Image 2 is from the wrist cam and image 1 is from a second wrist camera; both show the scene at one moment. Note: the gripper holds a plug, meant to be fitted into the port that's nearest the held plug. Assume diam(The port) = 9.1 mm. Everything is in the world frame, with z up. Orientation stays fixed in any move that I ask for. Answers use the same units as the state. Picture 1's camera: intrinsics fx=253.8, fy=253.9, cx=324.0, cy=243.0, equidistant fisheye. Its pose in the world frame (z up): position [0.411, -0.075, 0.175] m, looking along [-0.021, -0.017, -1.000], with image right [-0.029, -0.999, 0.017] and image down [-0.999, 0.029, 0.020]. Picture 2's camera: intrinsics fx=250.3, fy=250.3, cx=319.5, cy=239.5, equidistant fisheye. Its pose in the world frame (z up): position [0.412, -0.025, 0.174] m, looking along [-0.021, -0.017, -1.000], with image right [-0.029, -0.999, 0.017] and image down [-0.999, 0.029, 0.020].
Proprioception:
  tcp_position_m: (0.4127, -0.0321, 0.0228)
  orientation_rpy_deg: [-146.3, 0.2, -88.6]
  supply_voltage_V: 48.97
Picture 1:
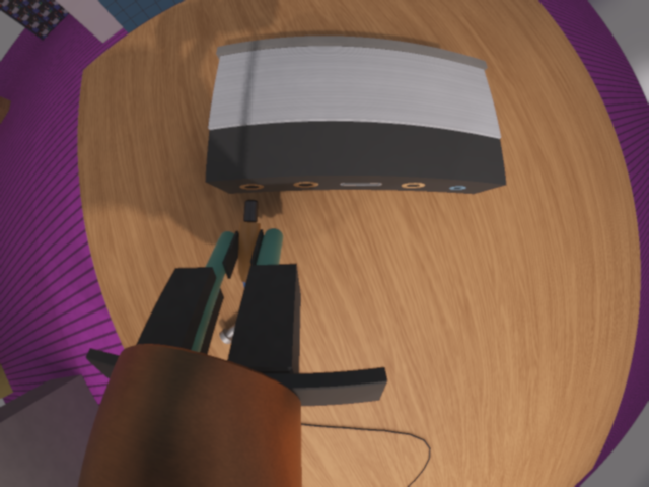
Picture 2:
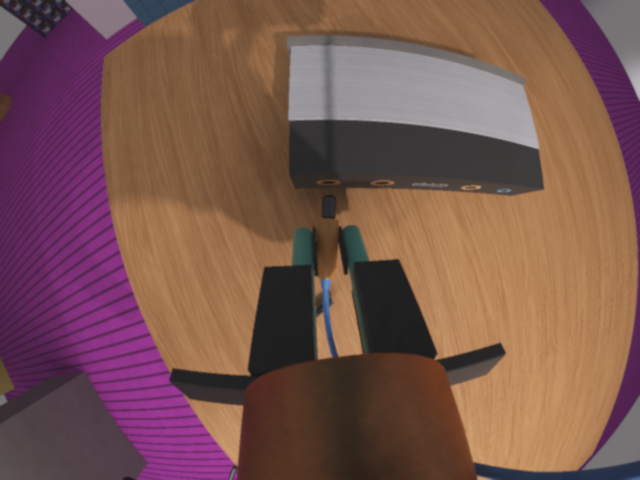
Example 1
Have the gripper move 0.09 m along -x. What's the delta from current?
(-0.0900, 0.0000, 0.0000)
